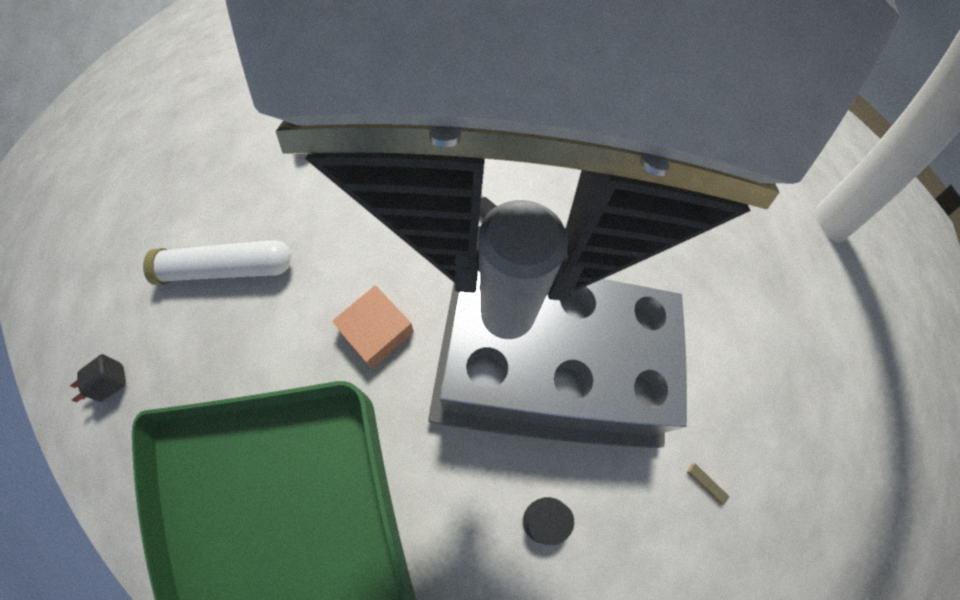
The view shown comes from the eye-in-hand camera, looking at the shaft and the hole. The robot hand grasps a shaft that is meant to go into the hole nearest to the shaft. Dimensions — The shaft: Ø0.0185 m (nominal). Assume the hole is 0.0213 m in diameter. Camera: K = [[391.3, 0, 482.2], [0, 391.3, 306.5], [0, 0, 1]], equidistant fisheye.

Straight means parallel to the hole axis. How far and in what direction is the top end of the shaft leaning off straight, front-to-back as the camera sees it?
7° toward the camera
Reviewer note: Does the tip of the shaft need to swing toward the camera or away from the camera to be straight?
The tip needs to swing 7° toward the camera.
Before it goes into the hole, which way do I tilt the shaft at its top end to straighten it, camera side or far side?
Far side
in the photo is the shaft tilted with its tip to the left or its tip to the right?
right
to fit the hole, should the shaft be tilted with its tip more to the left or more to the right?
left
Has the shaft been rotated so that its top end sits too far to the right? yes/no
no
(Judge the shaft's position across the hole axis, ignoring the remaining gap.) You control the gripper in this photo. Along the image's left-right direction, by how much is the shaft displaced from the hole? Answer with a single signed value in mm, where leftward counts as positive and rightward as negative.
-1.6 mm
